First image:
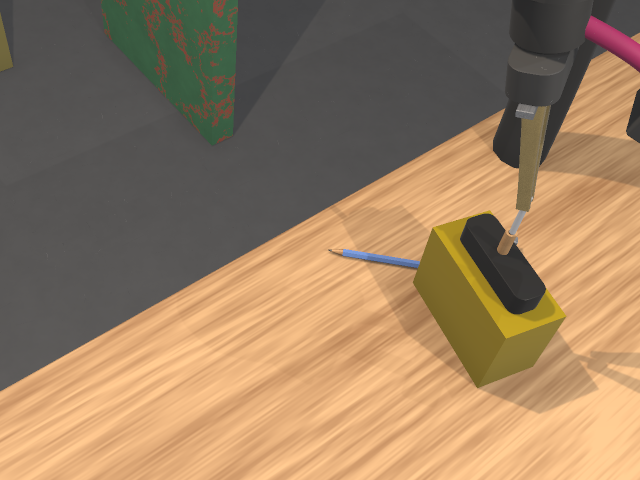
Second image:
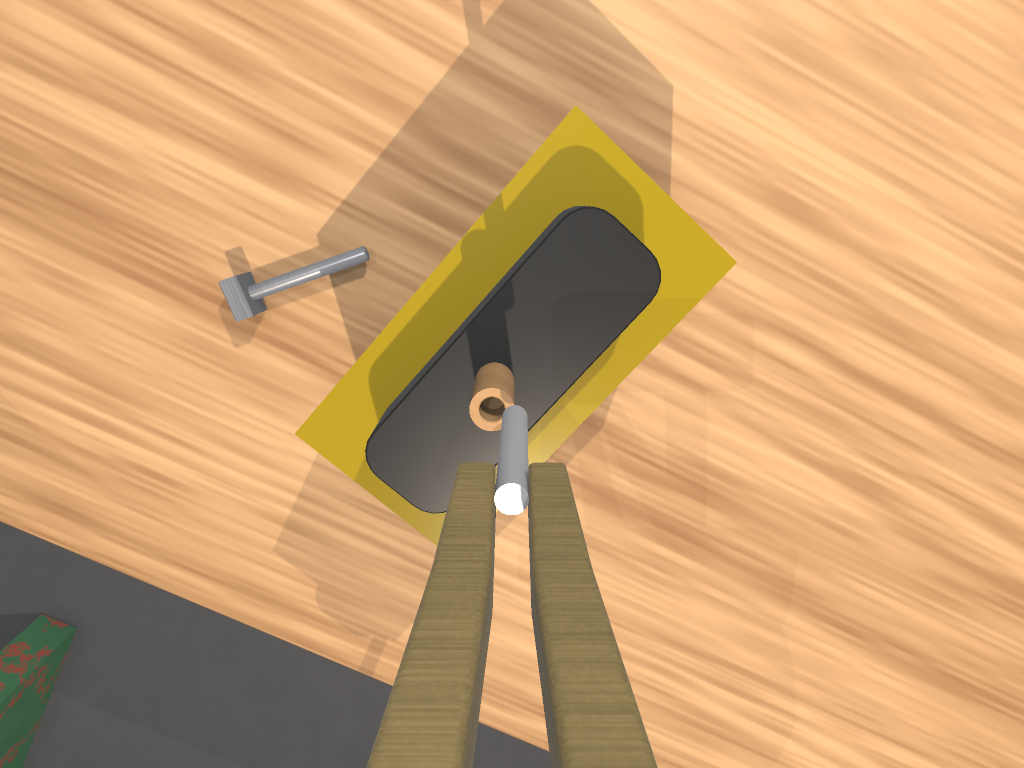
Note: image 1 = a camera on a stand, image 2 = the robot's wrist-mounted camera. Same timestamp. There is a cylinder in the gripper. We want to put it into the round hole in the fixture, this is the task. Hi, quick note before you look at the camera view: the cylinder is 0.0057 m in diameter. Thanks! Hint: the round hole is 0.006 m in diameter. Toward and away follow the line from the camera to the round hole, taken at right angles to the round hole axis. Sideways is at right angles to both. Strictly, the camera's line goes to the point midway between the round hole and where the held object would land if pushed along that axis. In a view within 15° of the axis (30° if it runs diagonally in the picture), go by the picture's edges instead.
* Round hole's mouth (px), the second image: x=492, y=409
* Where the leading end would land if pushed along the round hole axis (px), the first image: x=510, y=236
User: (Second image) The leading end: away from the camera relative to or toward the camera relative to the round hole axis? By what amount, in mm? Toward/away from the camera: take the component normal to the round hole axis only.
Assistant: Toward, 0.3 mm
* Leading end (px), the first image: x=512, y=232
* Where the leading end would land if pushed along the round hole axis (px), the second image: x=514, y=409
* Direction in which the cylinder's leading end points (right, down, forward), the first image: [-0.12, 0.62, 0.77]
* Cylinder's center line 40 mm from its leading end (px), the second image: x=512, y=488
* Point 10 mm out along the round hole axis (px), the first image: x=515, y=224
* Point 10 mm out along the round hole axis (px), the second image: x=490, y=423
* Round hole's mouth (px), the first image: x=511, y=232
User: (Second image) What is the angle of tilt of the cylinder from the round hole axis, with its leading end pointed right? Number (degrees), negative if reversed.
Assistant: 1
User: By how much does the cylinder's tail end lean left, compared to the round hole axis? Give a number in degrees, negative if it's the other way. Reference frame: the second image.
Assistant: 1
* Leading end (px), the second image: x=514, y=417
